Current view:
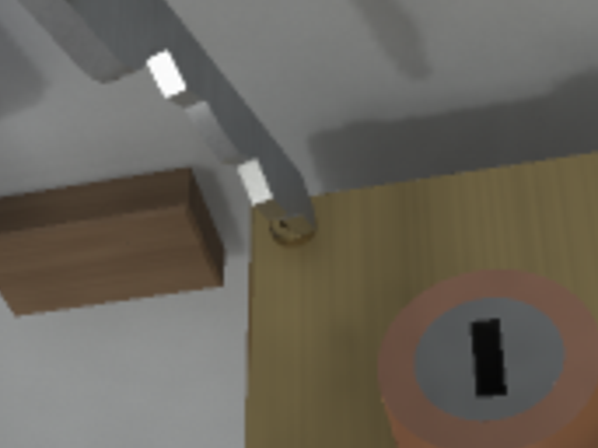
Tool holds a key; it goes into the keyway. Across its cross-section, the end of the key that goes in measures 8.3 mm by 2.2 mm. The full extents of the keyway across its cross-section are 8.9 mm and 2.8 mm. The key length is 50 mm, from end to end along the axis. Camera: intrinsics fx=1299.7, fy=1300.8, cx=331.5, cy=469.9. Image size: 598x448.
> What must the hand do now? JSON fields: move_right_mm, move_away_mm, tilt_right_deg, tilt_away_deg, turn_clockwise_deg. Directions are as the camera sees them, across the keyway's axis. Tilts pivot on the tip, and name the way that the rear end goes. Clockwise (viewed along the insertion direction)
{"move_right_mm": 14.2, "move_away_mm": -22.1, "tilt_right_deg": 16, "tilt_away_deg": -1, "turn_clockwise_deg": 0}

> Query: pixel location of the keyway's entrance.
(488, 357)

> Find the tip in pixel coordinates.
(306, 224)

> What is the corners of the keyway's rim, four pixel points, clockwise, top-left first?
(470, 322), (499, 318), (507, 394), (476, 398)

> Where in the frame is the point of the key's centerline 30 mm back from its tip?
(142, 25)

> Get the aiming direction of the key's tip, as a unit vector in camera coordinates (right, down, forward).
[0.46, 0.43, 0.78]

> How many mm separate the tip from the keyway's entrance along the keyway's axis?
0.5 mm

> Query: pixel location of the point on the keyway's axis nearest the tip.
(487, 354)

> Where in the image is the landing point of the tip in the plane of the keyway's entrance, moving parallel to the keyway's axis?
(307, 227)

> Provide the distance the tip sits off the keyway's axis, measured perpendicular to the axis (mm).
26.3 mm
